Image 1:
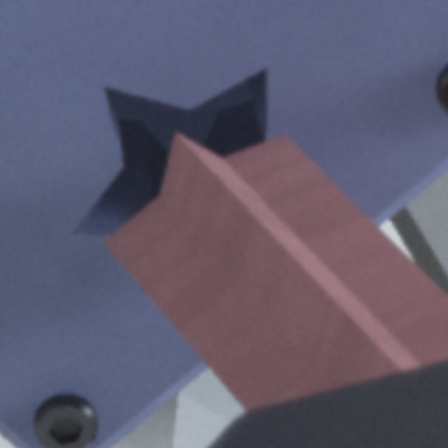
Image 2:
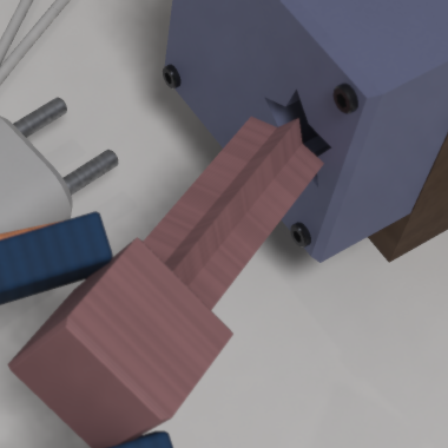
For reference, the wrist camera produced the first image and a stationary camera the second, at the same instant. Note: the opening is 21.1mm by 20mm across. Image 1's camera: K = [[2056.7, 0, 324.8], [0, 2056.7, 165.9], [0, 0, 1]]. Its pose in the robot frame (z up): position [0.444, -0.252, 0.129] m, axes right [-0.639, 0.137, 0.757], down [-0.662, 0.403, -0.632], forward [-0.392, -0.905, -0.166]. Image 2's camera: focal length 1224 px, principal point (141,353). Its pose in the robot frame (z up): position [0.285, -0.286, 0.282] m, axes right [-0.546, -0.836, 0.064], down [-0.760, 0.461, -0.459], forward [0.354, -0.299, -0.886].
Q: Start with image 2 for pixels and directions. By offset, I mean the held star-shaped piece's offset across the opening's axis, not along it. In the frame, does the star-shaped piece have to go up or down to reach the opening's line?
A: It has to go up in the frame.
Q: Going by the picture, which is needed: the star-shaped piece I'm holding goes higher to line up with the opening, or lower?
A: higher
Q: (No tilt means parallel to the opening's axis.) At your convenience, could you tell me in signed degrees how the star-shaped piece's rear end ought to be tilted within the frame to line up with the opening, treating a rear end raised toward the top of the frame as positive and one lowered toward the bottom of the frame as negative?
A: +16°
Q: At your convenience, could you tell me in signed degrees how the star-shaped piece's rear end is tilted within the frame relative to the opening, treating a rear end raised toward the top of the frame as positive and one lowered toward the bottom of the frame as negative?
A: -16°
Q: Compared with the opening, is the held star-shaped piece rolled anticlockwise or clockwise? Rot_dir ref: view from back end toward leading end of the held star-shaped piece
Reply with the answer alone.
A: Clockwise
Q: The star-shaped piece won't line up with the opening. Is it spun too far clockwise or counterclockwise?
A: It's spun 22° too far clockwise.
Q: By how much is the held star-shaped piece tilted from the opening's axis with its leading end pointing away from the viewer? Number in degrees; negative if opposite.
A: 22
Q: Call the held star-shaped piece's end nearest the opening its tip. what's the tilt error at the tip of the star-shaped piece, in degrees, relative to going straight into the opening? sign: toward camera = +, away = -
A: -22°
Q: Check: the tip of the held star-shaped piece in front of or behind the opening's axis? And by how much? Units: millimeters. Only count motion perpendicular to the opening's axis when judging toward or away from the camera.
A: 0.3 mm behind
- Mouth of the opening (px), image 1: (197,179)
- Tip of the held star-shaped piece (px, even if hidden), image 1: (199,206)
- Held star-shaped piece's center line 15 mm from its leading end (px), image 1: (297,313)
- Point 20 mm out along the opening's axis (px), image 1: (219,292)
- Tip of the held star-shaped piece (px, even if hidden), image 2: (284,147)
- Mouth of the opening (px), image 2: (297,135)
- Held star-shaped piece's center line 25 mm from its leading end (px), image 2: (223,221)
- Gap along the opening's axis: 3.5 mm
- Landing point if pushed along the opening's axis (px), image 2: (298,139)
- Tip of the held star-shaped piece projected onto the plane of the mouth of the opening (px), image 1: (195,188)
